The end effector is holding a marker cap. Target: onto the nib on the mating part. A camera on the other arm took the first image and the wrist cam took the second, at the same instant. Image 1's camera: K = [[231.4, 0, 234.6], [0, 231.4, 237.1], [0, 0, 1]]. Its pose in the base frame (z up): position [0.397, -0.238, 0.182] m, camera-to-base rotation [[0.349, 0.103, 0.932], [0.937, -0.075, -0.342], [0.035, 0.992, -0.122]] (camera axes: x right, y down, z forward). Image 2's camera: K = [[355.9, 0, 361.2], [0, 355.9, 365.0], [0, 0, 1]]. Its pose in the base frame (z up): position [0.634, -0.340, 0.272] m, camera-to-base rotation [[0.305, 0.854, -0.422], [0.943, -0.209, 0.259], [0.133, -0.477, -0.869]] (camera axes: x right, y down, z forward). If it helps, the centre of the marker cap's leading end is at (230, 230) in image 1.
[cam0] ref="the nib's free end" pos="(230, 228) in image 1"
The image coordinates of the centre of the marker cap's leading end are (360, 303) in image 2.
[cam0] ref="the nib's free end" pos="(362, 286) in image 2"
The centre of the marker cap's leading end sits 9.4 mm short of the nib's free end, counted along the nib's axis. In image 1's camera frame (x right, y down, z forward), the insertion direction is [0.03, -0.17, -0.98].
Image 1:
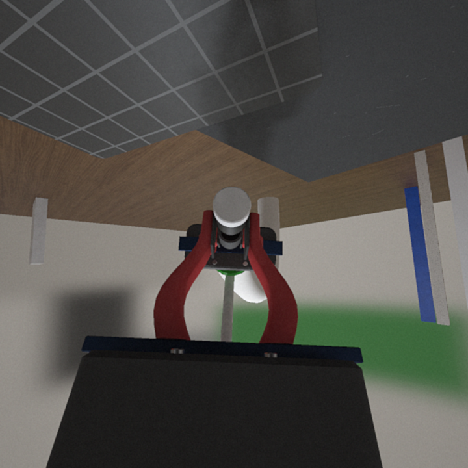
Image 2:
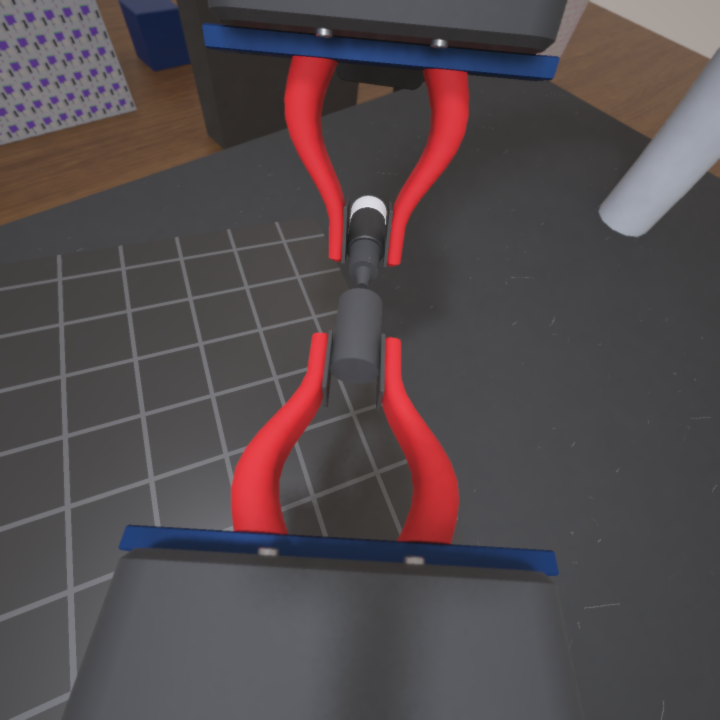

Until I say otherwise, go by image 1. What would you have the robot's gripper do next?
It's lined up and straight, so guide it straight on.
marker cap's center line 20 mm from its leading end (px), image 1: (230, 235)
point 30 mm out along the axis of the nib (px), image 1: (230, 235)
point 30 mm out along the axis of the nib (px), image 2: (356, 343)
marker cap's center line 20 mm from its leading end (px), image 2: (356, 342)
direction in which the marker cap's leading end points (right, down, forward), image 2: [0.07, -0.85, 0.53]
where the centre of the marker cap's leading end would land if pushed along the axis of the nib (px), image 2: (362, 286)
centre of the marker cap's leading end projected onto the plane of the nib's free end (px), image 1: (230, 228)
